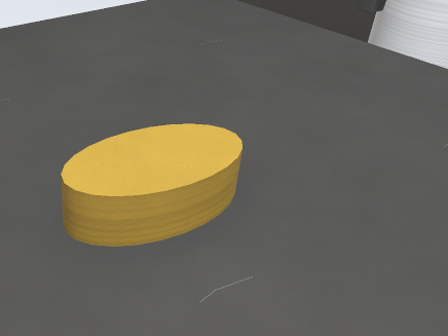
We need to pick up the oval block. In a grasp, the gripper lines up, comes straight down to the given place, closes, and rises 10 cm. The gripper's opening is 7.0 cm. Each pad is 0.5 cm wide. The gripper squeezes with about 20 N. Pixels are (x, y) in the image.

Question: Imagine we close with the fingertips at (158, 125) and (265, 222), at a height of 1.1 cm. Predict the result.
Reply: It's held firmly, and lifts cleanly.
